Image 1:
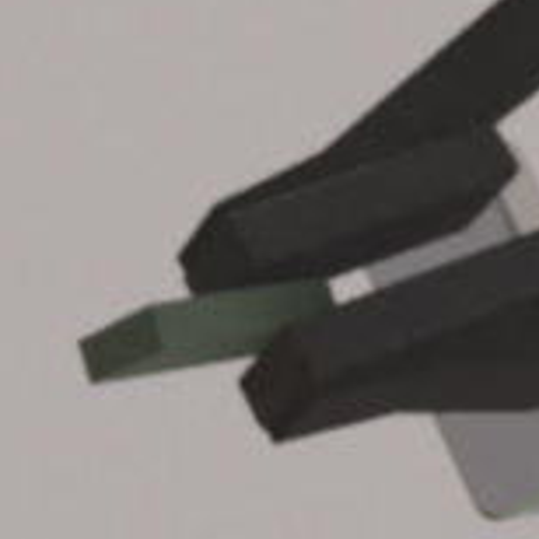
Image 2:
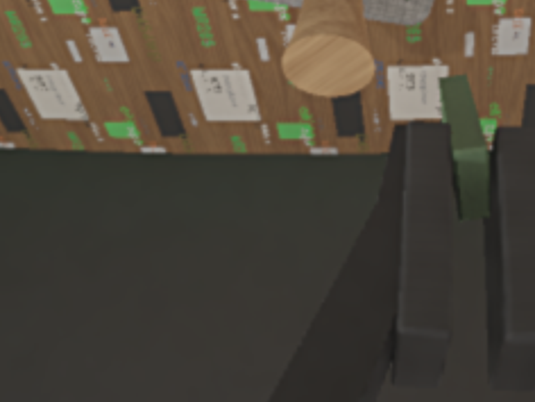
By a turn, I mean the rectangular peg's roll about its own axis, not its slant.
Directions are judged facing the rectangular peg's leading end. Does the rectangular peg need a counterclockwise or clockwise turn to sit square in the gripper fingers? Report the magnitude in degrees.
counterclockwise, 10 degrees
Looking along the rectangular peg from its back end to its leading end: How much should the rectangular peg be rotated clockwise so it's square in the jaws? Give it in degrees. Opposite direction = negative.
10
